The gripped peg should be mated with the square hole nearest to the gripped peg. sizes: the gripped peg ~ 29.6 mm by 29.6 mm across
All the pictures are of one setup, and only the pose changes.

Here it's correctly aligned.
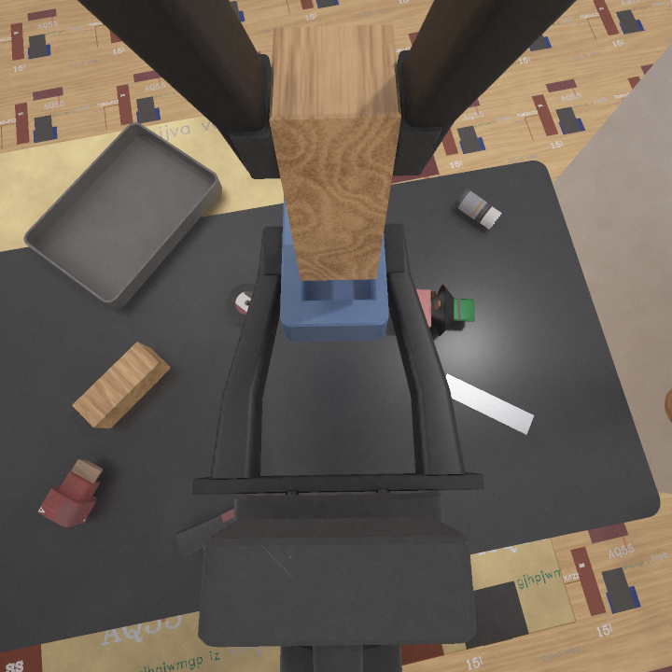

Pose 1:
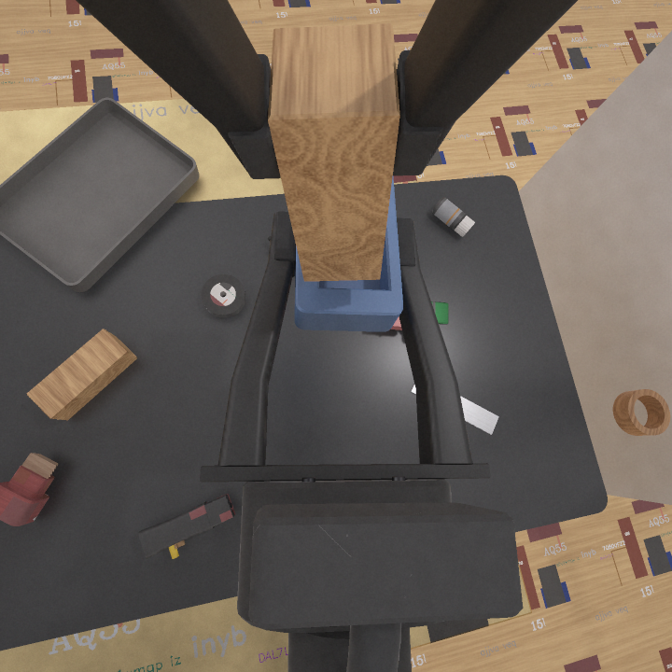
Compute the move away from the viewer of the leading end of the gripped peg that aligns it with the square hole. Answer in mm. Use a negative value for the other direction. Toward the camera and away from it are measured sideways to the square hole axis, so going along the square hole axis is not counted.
6.5
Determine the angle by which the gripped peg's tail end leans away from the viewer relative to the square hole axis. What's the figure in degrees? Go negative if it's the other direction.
-2
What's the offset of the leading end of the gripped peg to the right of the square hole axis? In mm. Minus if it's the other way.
-5.8
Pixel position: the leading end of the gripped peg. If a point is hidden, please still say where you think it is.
(341, 248)
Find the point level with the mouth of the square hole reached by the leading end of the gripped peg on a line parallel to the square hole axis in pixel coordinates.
(337, 266)

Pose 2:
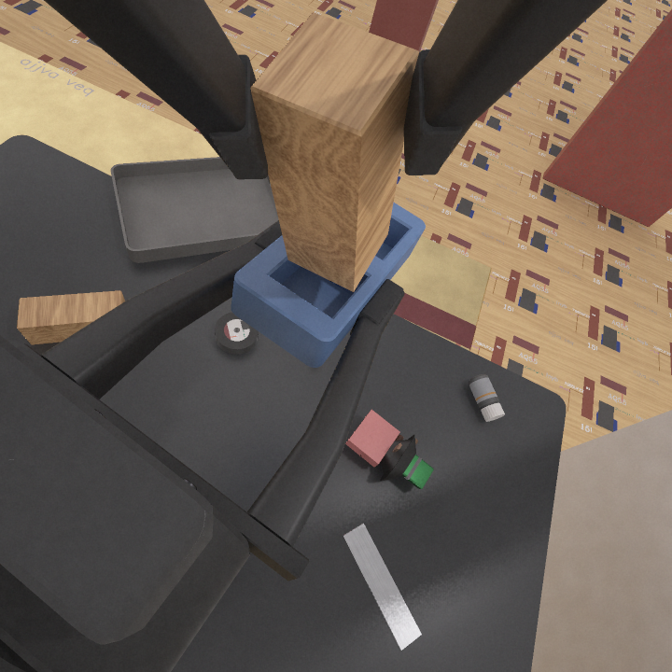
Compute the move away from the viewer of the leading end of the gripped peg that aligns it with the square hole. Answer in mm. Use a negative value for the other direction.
-8.1
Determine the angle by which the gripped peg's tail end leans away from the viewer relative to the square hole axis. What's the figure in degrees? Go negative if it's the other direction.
-19
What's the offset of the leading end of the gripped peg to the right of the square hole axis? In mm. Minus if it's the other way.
2.9
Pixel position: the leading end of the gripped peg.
(338, 248)
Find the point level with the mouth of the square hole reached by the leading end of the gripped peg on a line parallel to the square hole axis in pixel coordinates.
(332, 264)

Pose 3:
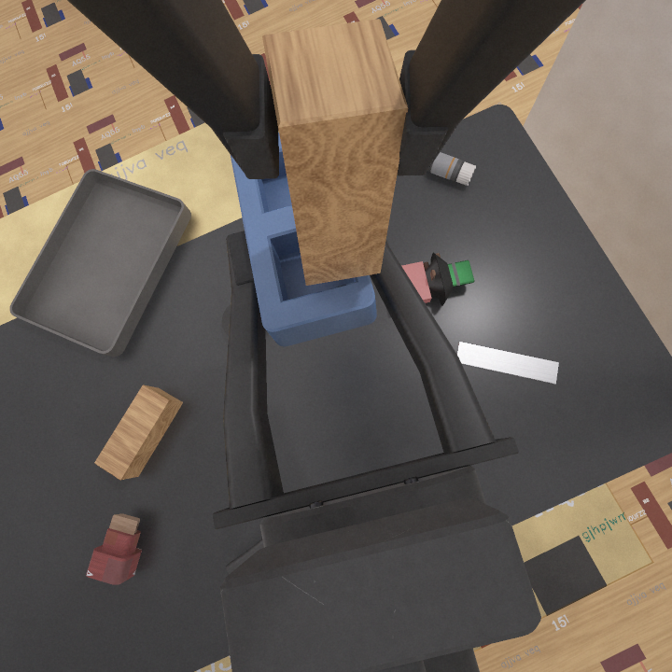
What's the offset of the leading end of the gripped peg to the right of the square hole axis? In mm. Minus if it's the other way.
11.2
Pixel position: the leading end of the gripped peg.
(336, 248)
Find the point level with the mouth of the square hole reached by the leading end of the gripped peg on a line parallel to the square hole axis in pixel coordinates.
(337, 251)
